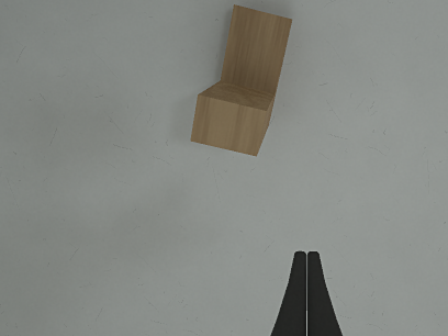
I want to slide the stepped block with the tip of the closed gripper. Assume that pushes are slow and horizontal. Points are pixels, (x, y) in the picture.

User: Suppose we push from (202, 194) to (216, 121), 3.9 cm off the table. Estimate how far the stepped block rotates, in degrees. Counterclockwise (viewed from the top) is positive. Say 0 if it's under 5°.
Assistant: -6
